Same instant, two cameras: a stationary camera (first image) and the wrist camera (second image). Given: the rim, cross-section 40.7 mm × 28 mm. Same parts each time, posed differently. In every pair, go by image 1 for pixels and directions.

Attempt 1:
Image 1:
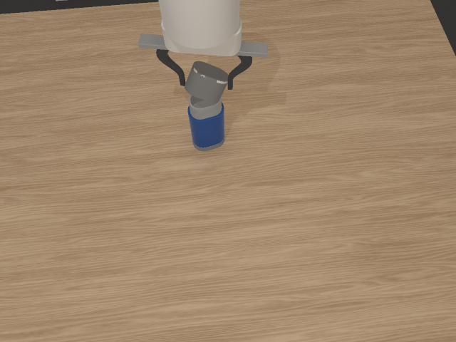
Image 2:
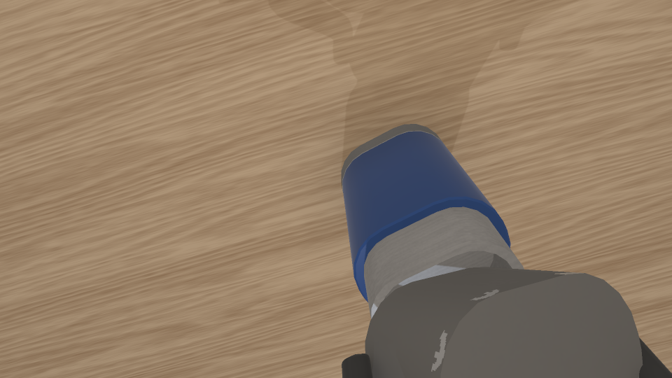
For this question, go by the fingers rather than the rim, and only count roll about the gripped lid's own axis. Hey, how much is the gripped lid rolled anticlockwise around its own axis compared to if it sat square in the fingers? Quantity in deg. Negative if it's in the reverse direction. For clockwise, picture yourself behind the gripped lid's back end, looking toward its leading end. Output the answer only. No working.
6
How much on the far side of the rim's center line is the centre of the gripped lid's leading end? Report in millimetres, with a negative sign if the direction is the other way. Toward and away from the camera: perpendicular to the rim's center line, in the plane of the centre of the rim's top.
-0.7
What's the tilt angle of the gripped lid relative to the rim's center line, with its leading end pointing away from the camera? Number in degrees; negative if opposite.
-22
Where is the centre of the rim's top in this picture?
(204, 98)

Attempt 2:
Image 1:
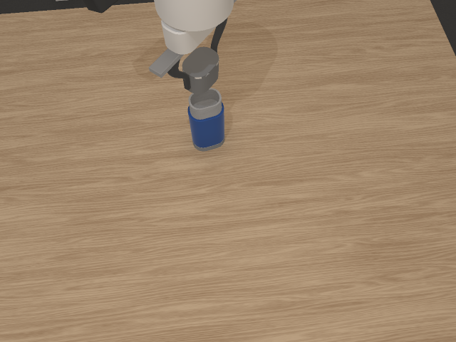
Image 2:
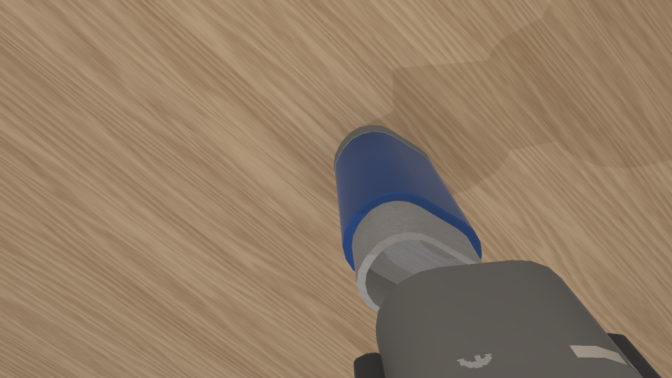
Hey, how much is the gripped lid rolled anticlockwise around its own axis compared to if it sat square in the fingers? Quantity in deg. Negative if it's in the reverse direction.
0
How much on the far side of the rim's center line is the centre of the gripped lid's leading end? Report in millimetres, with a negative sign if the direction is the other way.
9.1
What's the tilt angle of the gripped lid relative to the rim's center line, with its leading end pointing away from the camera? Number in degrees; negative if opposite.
0
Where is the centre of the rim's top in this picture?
(204, 98)

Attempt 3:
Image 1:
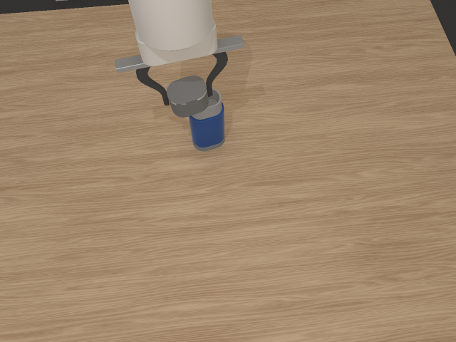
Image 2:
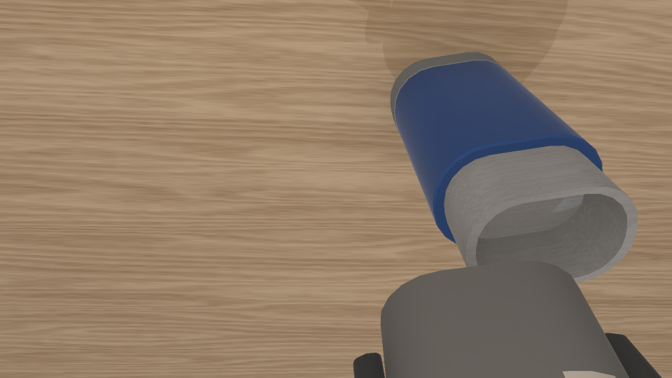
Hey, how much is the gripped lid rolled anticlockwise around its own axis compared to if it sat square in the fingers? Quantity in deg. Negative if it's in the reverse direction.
6
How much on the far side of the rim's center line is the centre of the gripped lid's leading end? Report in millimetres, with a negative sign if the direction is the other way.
-12.8
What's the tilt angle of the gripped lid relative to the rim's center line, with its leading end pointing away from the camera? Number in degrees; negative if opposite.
4
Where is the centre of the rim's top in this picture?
(204, 98)

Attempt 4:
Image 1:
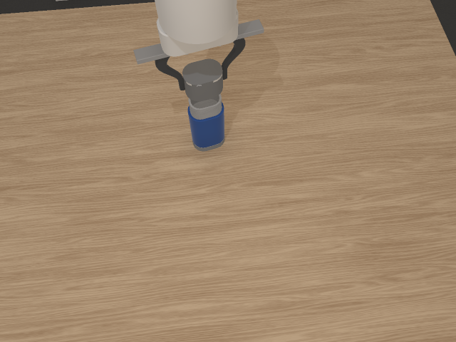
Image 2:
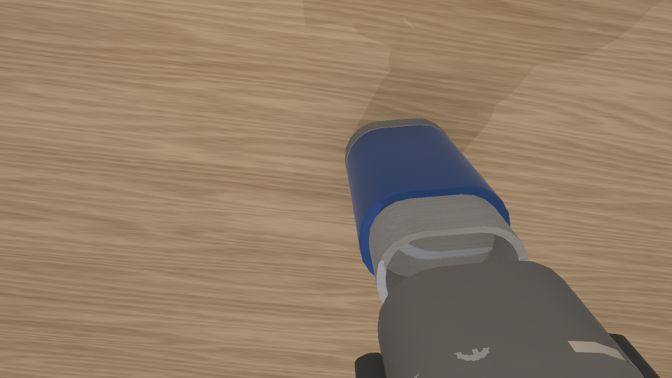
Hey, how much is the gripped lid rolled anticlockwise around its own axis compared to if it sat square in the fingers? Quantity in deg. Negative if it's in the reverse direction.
0
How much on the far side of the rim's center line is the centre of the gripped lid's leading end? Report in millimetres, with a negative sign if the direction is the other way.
0.0
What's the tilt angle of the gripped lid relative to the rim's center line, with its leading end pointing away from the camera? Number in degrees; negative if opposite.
0
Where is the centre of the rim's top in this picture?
(204, 98)

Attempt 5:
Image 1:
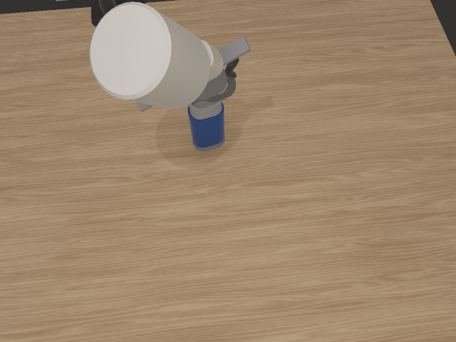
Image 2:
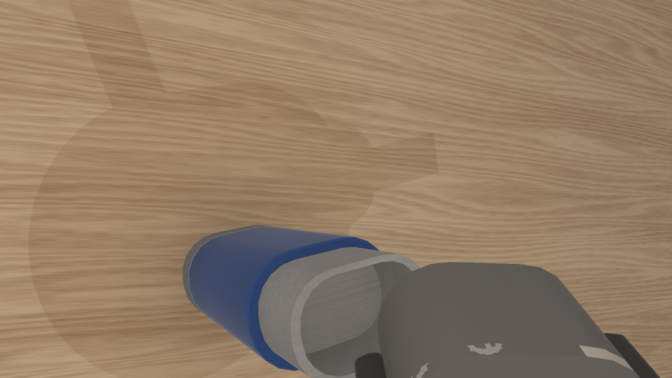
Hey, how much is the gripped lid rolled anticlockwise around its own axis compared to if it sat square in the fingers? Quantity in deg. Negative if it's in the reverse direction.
-7
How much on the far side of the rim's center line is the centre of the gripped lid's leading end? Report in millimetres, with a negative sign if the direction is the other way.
1.9
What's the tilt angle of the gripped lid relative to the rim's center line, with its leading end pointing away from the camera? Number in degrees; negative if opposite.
27
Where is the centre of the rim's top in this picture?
(204, 98)

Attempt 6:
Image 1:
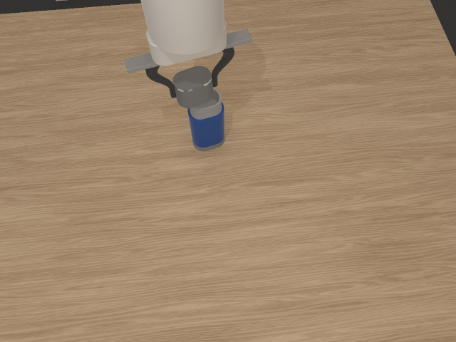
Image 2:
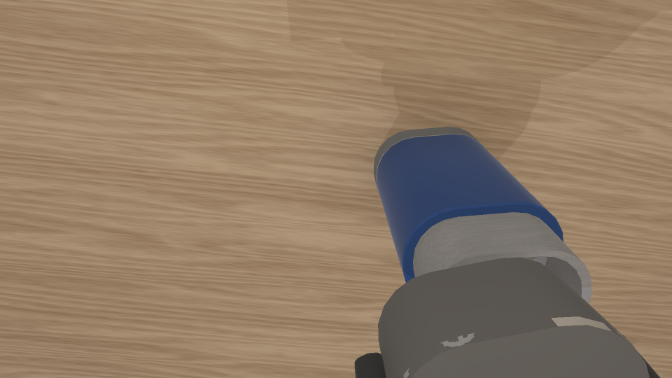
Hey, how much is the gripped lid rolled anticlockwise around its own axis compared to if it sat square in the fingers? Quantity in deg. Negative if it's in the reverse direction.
7
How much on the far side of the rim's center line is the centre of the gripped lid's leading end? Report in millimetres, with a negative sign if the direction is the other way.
-1.9
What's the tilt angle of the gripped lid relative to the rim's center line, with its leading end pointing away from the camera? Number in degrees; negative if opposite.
-8
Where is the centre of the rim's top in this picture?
(204, 98)
